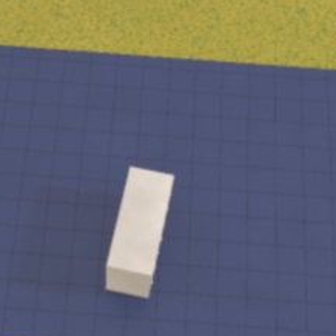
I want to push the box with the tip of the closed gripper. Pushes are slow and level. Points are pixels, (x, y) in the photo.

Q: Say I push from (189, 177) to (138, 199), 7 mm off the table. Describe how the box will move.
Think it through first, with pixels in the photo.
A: In the photo, it goes mostly left.
The center of mass is at (139, 233). Projected to the push's height, it's at (138, 241).
The push's line passes above the center of mass.
Pushing left, above the center of mass, turns it counterclockwise.
Answer: It slides, and turns counterclockwise by about 20° (seen from above).
